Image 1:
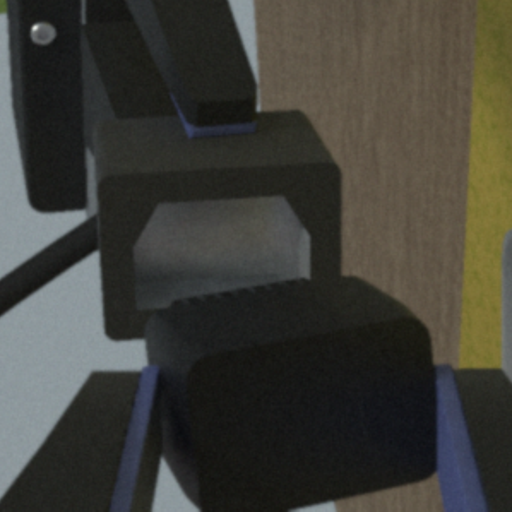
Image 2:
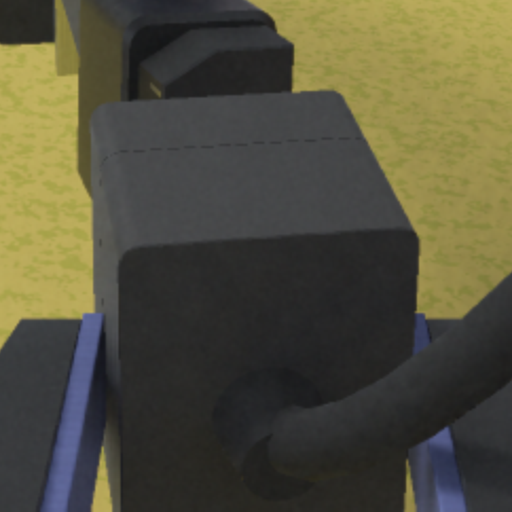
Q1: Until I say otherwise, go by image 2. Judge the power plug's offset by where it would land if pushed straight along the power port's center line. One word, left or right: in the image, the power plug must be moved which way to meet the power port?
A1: left
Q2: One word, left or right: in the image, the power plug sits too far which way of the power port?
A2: right
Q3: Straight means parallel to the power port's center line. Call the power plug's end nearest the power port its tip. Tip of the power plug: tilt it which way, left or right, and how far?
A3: 12° to the left
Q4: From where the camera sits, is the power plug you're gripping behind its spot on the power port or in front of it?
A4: Behind
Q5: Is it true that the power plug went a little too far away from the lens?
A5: Yes
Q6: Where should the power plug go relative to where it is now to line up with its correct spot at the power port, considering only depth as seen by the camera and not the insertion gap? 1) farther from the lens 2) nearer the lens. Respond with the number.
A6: 2
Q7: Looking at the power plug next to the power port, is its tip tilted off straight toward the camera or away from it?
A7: Its tip is tilted off toward the camera.
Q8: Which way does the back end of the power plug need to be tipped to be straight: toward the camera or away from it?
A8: The back end needs to be tipped toward the camera.
